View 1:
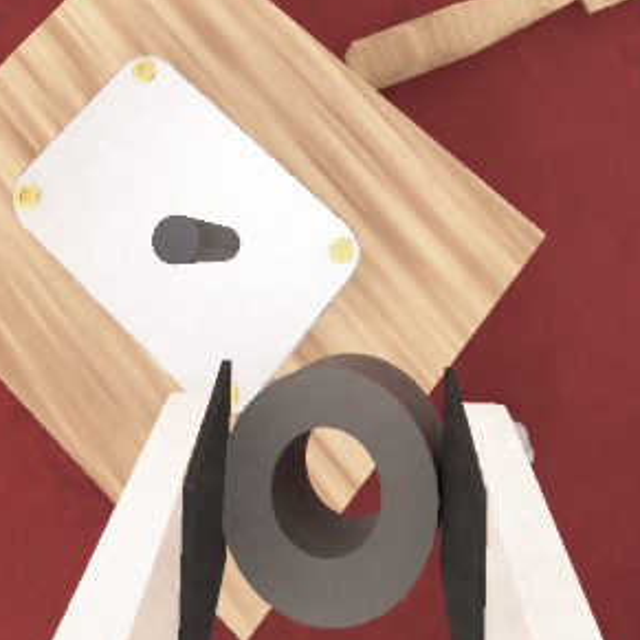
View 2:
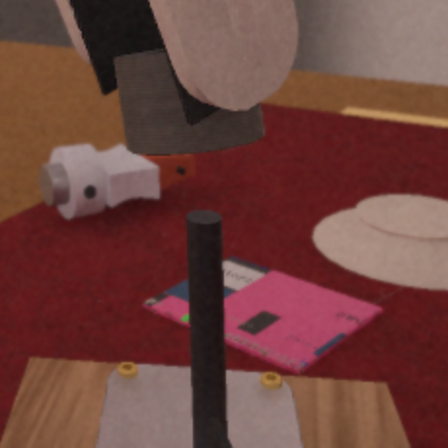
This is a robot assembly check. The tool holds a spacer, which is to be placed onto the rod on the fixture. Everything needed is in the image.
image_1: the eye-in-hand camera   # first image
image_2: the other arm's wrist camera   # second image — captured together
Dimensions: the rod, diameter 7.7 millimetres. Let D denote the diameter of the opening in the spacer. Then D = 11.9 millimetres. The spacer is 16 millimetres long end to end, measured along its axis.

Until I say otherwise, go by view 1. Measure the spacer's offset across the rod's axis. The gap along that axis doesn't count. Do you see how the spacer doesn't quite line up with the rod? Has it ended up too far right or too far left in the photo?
It's ended up too far right.
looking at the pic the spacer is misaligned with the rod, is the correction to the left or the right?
to the left
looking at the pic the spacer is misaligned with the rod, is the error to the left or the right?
to the right
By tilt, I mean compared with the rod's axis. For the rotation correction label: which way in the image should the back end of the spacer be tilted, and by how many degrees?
Right, 11°
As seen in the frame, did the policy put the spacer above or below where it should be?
Below
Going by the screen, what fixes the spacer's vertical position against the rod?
Bring it higher
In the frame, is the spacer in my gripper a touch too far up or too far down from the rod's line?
down
